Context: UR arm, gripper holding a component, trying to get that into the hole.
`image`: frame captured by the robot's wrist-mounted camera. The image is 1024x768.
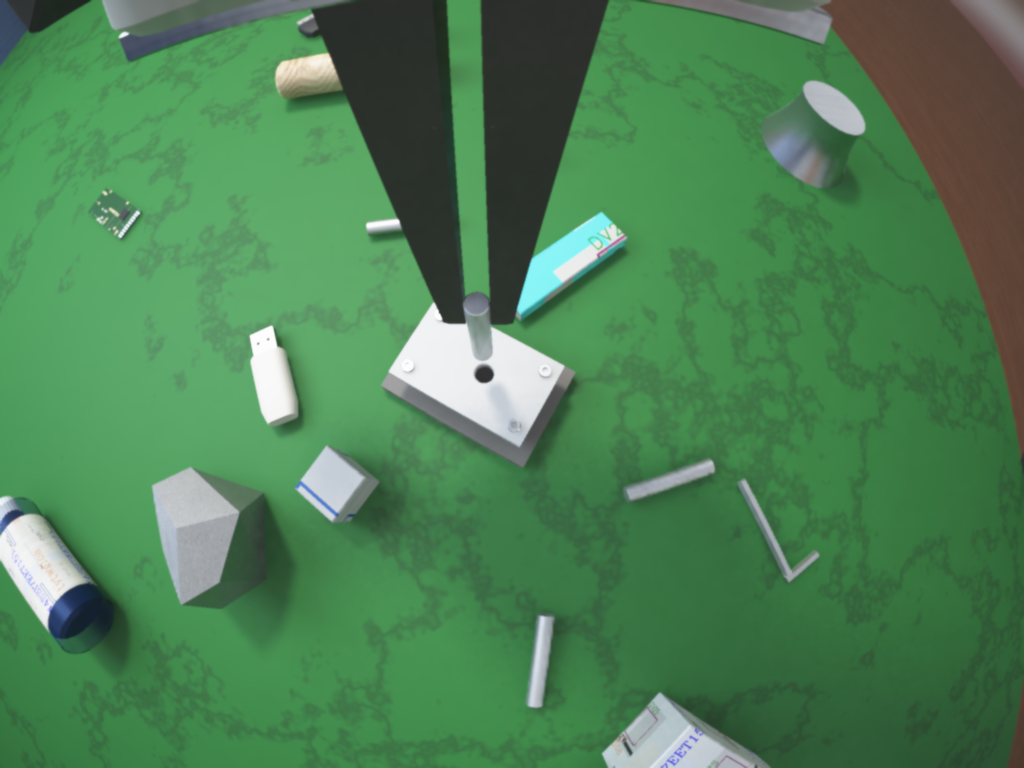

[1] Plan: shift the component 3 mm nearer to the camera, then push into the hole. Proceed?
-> Yes. It's already straight, so go ahead.

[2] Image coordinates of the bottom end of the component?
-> (482, 351)

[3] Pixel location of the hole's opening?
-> (484, 373)

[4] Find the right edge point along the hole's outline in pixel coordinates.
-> (494, 372)

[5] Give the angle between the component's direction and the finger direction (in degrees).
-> 15

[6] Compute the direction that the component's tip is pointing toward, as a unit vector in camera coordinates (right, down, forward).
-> [-0.01, 0.26, 0.97]

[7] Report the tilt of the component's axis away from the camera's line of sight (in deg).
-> 19

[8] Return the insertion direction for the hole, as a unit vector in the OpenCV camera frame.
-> [-0.02, 0.26, 0.97]

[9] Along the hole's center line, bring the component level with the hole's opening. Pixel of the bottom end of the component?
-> (484, 366)

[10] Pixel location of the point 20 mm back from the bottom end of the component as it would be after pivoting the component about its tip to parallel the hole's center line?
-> (480, 330)

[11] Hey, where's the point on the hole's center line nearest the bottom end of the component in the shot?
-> (482, 359)
